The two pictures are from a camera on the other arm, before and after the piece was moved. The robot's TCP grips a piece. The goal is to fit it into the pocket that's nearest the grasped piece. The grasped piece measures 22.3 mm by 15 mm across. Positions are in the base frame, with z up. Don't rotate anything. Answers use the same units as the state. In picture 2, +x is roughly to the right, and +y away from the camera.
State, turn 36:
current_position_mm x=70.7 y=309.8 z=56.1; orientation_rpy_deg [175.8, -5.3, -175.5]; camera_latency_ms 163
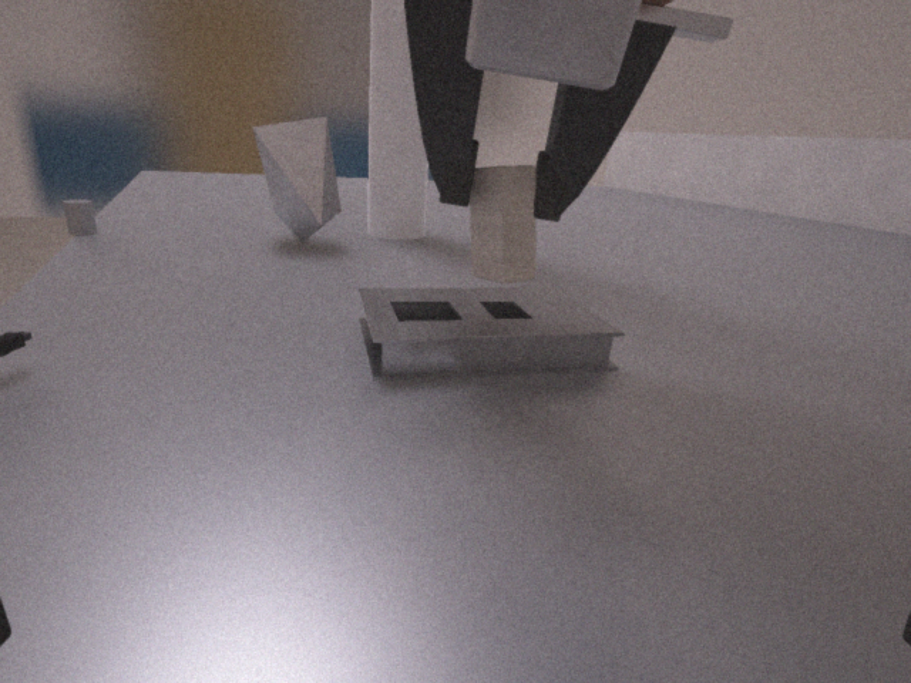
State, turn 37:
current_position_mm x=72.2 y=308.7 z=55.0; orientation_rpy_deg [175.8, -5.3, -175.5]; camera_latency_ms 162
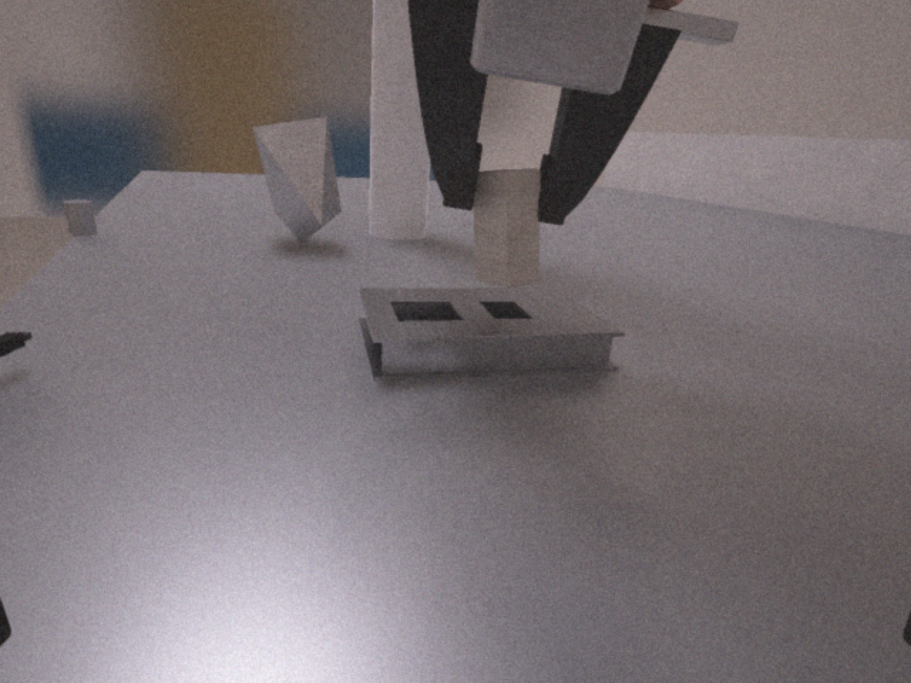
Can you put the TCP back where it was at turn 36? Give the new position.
x=70.7 y=309.8 z=56.1
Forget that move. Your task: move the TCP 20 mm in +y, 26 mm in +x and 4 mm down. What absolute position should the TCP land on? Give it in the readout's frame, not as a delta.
x=98.2 y=328.7 z=51.0
